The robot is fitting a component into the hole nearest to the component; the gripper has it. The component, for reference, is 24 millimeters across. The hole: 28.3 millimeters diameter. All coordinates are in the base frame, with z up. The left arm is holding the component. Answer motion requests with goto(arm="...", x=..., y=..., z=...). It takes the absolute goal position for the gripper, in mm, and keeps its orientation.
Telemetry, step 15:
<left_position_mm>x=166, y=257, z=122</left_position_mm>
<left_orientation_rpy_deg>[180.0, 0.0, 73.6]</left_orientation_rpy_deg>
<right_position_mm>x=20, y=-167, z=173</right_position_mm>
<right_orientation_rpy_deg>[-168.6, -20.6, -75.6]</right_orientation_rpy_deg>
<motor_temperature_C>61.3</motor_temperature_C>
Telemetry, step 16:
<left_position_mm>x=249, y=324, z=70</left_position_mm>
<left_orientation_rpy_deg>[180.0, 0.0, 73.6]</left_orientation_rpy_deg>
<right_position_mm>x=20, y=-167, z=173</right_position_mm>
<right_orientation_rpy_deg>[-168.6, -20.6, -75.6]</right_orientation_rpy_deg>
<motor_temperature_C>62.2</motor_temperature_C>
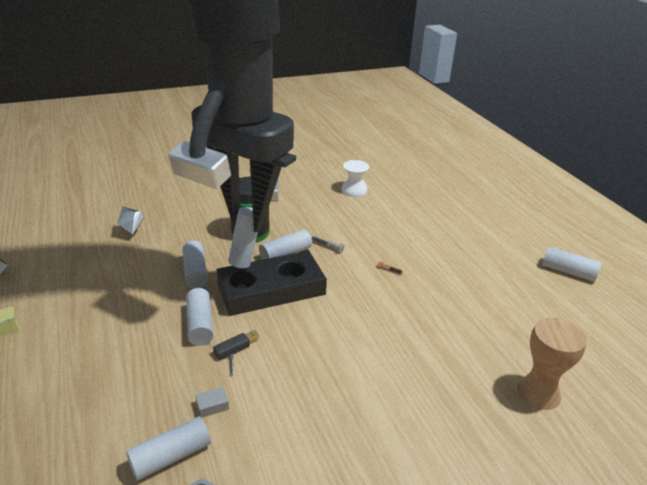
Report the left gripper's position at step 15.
x=166, y=257, z=122
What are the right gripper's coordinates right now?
x=20, y=-167, z=173
